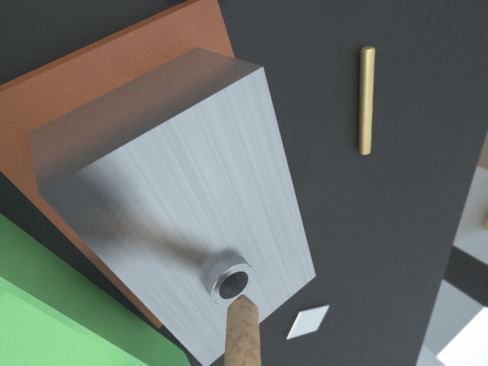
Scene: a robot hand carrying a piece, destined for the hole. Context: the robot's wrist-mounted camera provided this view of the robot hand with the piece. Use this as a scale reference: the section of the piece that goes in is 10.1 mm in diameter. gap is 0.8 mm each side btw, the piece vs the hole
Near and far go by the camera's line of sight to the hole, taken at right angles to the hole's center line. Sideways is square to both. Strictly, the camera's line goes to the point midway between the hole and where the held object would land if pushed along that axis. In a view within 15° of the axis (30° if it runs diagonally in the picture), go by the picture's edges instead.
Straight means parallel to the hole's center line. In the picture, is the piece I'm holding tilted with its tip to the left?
No
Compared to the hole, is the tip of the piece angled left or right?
Right.
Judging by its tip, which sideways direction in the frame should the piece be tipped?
Left
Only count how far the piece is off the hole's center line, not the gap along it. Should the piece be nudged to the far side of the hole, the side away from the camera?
No
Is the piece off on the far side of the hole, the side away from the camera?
Yes
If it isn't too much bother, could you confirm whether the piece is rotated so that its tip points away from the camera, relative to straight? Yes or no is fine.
Yes
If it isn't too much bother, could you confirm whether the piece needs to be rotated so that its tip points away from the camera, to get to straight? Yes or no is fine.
No
